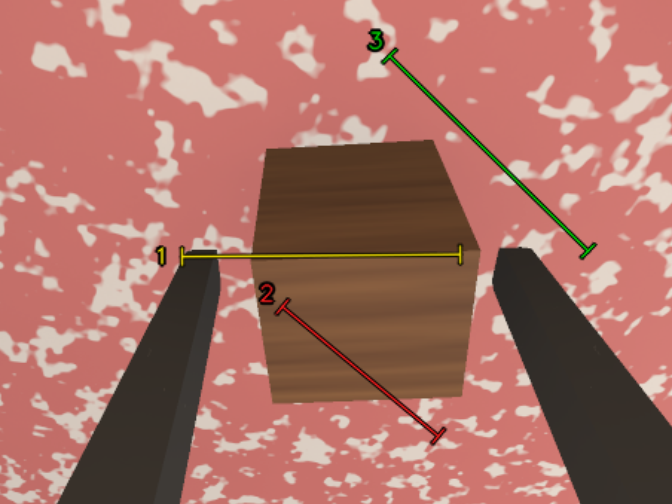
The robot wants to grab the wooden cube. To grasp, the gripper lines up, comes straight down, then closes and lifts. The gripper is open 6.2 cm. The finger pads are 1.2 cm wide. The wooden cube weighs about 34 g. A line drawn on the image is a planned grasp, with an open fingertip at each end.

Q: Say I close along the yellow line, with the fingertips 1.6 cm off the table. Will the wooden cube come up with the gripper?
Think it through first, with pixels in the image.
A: Open fingertips: [182, 256] and [460, 254]
Way in: clear.
The fingers overlap it by 2.3 cm from their tips.
Width at the pads: 3.8 cm
Once gripped, the pads press on it head-on.
Weight: about 34 g
Center of mass: [357, 264], 0.1 cm horizontally from the middle of where it's gripped
The pads can hold that.
Answer: Yes.
